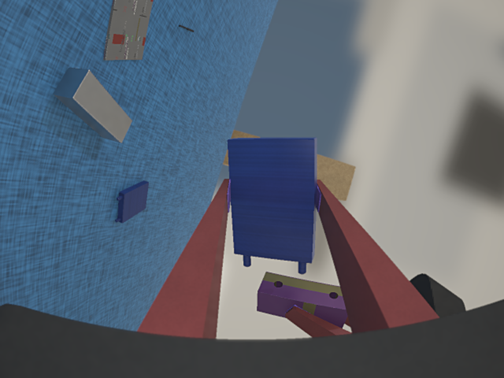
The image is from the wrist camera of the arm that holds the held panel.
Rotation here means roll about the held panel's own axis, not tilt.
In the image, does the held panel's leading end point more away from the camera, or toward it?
away

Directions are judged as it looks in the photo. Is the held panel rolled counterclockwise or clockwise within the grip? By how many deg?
clockwise, 20°

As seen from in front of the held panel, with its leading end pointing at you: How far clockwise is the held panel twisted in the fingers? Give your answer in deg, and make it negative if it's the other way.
-20
